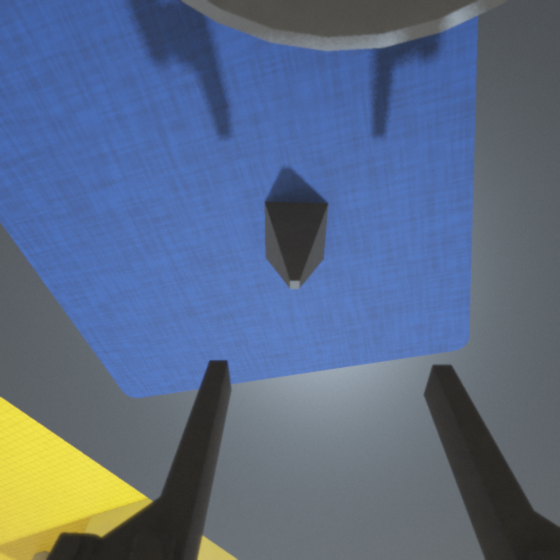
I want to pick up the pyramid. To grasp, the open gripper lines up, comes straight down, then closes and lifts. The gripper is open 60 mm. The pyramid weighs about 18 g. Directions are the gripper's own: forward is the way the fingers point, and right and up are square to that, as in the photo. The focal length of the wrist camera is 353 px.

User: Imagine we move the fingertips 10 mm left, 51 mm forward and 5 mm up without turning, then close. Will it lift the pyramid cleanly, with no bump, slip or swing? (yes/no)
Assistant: yes

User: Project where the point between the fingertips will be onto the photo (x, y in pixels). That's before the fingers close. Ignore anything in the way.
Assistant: (296, 276)

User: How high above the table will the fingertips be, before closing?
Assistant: 43 mm

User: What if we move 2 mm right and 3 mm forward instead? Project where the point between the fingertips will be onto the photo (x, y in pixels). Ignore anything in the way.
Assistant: (334, 371)

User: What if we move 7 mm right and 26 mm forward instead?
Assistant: (343, 323)

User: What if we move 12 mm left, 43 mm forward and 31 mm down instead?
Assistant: (290, 351)

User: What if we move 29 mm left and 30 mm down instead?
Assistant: (239, 435)

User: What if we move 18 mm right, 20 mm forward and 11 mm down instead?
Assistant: (369, 357)

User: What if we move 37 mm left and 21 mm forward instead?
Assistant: (219, 331)

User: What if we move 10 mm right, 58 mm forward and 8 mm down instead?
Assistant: (338, 293)

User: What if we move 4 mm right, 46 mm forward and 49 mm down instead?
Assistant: (322, 376)
